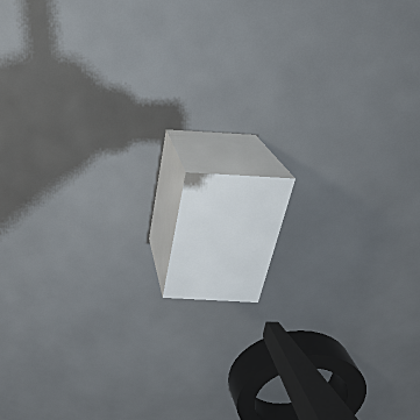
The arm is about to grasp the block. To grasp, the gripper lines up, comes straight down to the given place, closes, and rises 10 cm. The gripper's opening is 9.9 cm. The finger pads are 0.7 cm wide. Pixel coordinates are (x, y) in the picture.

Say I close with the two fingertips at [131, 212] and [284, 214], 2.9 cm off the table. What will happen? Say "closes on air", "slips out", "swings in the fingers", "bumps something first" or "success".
success
